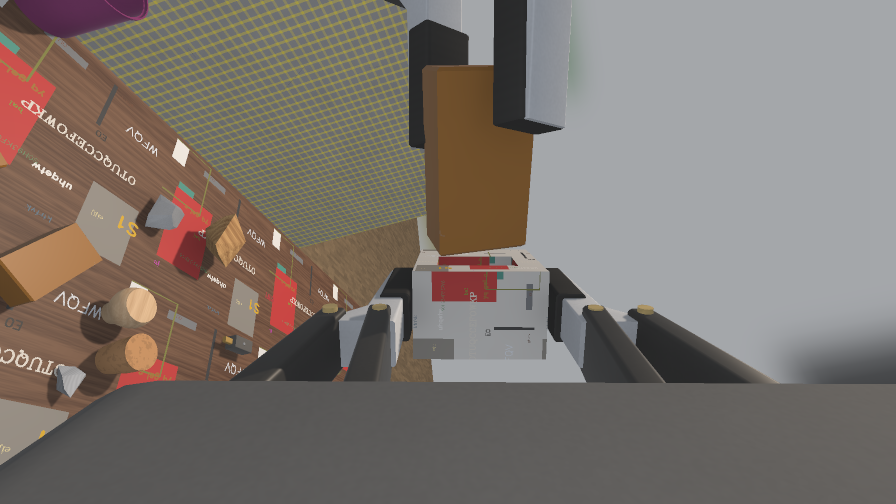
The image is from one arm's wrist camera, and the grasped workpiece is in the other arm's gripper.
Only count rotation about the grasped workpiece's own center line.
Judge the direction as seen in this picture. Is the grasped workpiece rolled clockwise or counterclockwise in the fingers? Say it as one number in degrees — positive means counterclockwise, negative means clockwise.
-26
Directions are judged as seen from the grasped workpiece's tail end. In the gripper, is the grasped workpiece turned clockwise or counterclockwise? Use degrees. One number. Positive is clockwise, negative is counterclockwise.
26
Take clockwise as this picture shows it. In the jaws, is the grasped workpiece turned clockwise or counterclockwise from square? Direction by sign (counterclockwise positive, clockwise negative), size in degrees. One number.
-26
